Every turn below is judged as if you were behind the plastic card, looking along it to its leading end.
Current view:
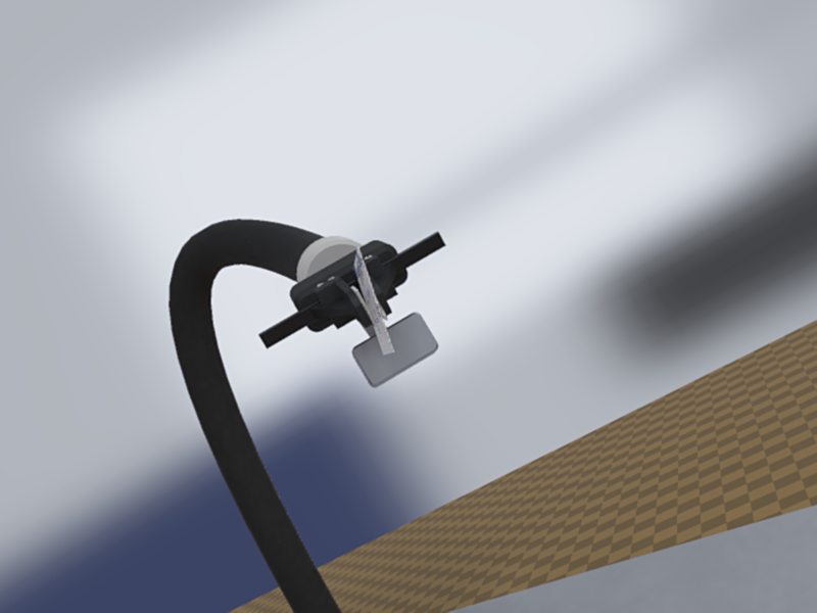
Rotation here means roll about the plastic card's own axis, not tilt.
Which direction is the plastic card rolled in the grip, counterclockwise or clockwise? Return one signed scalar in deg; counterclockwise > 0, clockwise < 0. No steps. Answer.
12
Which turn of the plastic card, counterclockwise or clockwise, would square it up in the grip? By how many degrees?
12° clockwise
